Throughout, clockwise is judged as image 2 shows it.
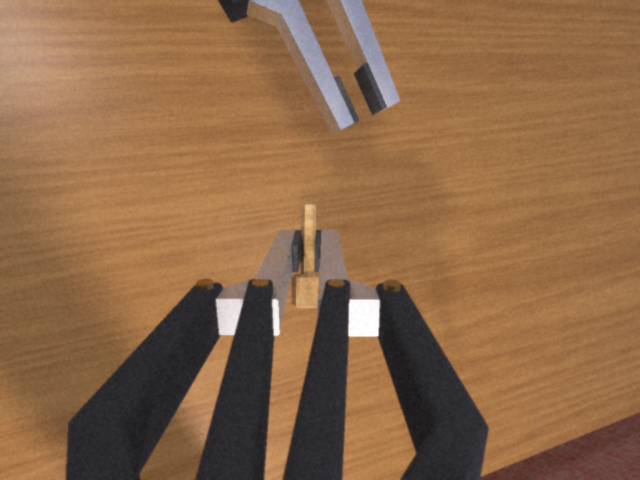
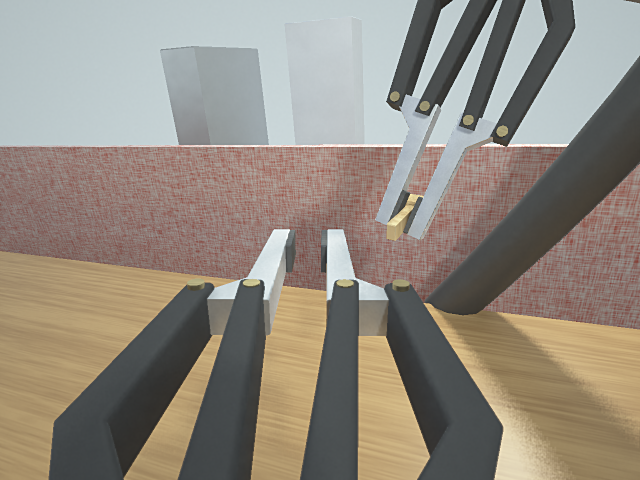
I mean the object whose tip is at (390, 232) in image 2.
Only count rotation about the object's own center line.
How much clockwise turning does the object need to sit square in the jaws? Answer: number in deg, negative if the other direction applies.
14
